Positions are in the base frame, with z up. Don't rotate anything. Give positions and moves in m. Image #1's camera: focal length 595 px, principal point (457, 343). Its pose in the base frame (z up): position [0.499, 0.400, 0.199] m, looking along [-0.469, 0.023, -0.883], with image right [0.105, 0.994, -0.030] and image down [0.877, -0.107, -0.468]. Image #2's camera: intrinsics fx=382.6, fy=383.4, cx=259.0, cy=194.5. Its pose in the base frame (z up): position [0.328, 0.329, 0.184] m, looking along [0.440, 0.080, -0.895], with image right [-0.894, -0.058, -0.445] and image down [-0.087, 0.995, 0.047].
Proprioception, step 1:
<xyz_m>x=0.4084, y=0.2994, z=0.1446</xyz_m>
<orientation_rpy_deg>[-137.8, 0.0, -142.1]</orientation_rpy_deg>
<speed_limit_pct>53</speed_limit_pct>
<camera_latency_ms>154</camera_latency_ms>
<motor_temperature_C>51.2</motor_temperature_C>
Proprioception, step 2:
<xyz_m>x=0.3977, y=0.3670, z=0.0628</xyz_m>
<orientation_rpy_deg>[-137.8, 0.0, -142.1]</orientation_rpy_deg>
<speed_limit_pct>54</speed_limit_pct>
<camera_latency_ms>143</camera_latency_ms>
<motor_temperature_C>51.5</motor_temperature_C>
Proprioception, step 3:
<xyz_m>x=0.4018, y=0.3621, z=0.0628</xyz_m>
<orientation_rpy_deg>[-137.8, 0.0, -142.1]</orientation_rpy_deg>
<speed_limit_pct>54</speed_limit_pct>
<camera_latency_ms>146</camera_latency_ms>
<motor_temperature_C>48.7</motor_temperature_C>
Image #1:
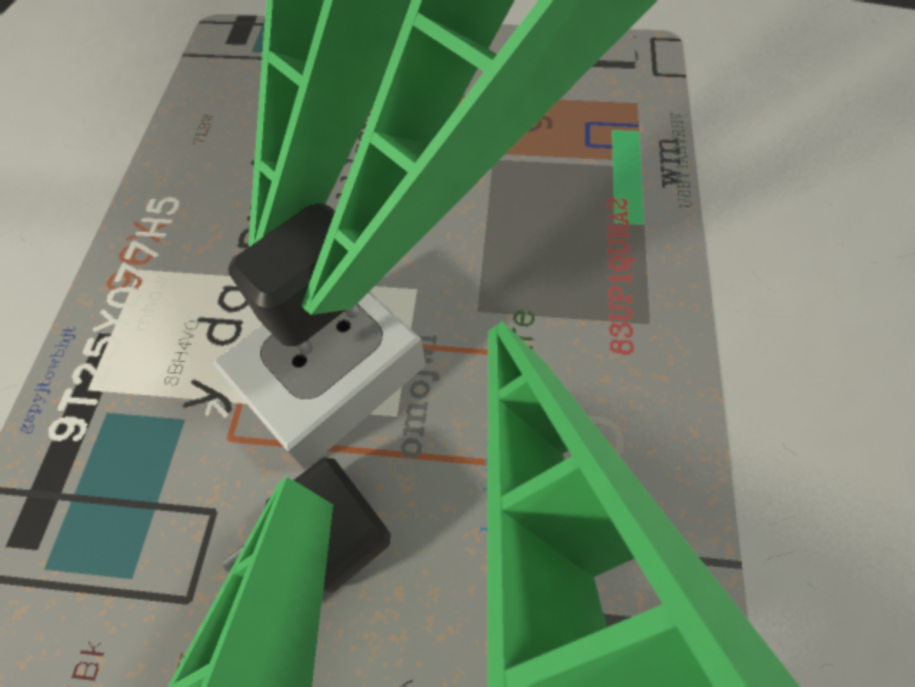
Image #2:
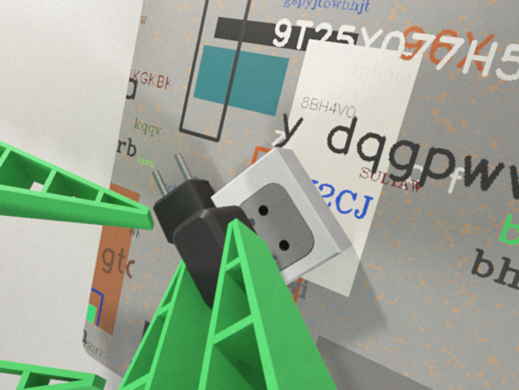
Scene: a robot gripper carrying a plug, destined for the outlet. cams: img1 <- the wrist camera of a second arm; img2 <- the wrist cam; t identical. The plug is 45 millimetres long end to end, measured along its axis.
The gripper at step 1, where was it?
x=0.4084, y=0.2994, z=0.1446
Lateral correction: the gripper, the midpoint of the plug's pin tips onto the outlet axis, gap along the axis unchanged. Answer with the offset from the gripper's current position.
x=-0.0011, y=-0.0048, z=0.0000
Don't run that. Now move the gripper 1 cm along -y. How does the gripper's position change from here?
x=0.0000, y=-0.0100, z=0.0000
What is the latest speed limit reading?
54%
